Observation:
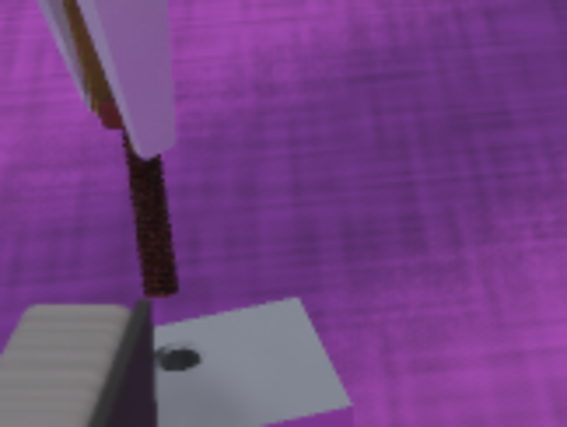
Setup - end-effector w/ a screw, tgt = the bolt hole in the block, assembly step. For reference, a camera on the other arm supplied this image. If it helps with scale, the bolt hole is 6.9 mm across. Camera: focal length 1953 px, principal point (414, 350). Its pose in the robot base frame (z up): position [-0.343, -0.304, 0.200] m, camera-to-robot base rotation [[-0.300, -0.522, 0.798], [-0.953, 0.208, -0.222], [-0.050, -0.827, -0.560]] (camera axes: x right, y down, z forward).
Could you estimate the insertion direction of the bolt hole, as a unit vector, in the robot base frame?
[0.00, 0.00, -1.00]

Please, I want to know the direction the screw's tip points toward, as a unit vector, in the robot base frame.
[-0.27, 0.04, -0.96]

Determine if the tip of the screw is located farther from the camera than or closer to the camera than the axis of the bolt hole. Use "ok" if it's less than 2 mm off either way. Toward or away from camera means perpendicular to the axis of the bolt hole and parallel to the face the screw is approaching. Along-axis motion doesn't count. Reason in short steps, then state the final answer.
Tip at (161, 293), bolt hole at (178, 356)
Gap along the axis ≈ 10.4 mm
Pushed straight in, it lands at (169, 346)
Its miss has a component of 10.7 px farther from the camera
Scale that way ≈ 3.37 px/mm
Offset = 10.7 / 3.37 = 3.2 mm
=> Farther

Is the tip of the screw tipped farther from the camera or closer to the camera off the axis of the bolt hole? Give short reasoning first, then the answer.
If it were straight, the screw would be seen about 58° from end-on
It's seen about 74° from end-on
Its tail end leans 74 - 58 = 16° farther from the camera, so its tip points closer to the camera
=> Closer

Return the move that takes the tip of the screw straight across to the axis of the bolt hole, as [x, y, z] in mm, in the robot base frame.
[-3.3, -0.9, 0.0]

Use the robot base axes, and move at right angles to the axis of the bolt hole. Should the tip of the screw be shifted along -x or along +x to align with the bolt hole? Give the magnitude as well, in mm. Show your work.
Move right ≈ 1.3 mm, along [-0.12, -0.99, 0.00]
Move farther from the camera ≈ -3.2 mm, along [0.99, -0.12, 0.00]
x: 1.3 × -0.12 + -3.2 × 0.99 = -3.3 mm
=> 3.3 mm -x

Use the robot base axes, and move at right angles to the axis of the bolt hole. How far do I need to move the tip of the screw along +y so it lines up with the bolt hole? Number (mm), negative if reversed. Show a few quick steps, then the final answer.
Move right ≈ 1.3 mm, along [-0.12, -0.99, 0.00]
Move farther from the camera ≈ -3.2 mm, along [0.99, -0.12, 0.00]
y: 1.3 × -0.99 + -3.2 × -0.12 = -0.9 mm
=> -0.9
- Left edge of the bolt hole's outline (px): (157, 359)
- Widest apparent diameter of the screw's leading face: 36 px
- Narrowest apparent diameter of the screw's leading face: 10 px
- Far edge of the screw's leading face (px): (160, 288)
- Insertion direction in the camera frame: [0.05, 0.83, 0.56]
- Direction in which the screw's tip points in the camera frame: [0.09, 0.94, 0.32]
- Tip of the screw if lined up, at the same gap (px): (171, 302)
